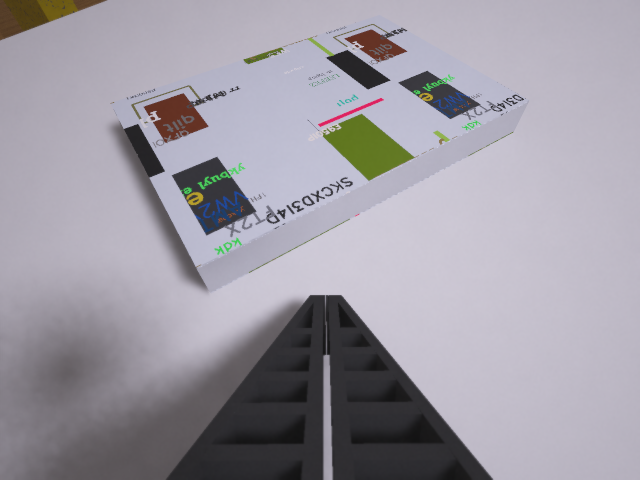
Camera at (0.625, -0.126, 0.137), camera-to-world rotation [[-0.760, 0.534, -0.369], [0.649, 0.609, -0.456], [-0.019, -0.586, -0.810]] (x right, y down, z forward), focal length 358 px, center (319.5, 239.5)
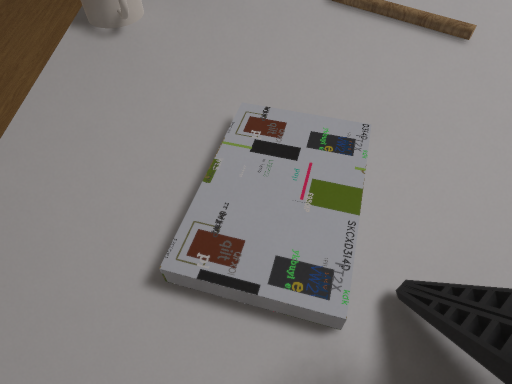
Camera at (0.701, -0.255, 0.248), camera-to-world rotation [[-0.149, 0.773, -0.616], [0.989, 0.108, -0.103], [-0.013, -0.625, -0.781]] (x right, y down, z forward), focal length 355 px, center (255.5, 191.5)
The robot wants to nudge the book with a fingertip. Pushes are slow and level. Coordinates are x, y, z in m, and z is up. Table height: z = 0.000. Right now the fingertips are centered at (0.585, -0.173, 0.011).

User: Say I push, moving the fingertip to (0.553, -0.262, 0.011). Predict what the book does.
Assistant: It slides, and turns clockwise by about 20° (seen from above).
